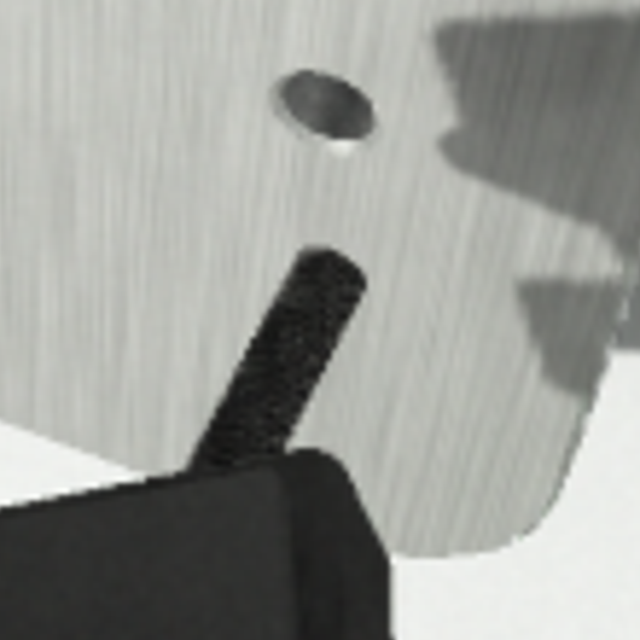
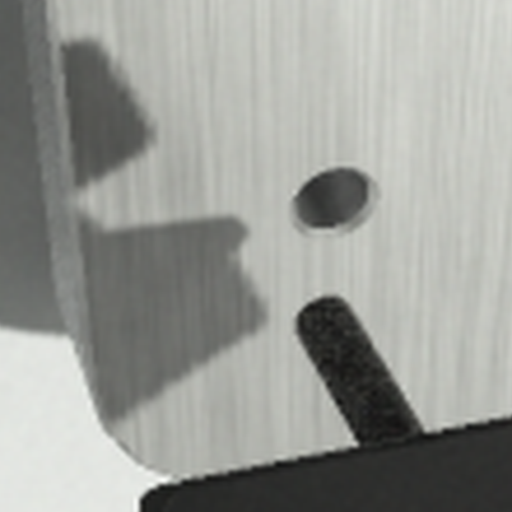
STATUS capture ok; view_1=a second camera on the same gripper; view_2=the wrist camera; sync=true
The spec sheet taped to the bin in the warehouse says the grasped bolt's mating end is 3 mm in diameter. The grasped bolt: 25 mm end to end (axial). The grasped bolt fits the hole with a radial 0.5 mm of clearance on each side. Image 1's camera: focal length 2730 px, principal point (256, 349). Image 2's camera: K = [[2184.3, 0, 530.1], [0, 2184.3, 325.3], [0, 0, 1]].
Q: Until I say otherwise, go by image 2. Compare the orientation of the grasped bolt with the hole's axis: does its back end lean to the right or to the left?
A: right
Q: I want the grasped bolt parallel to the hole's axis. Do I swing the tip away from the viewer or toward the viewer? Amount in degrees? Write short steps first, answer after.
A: If it were straight, the grasped bolt would be seen about 47° from end-on
It's seen about 45° from end-on
Its back end leans 47 - 45 = 2° toward the viewer, so its tip points away from the viewer
So: toward, 2 deg
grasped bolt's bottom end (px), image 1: (332, 269)
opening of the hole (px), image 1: (325, 113)
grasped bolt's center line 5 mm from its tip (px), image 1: (278, 374)
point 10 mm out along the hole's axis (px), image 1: (232, 307)
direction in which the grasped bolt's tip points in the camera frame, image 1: [0.41, -0.78, 0.47]
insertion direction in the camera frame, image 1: [0.36, -0.77, 0.53]
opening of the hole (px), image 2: (334, 203)
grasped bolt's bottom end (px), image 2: (322, 318)
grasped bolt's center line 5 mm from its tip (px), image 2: (360, 383)
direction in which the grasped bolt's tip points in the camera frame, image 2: [-0.42, -0.61, 0.67]
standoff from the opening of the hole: 7.2 mm
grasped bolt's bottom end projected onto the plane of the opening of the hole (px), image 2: (279, 222)
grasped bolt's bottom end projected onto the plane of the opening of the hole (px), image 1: (396, 129)
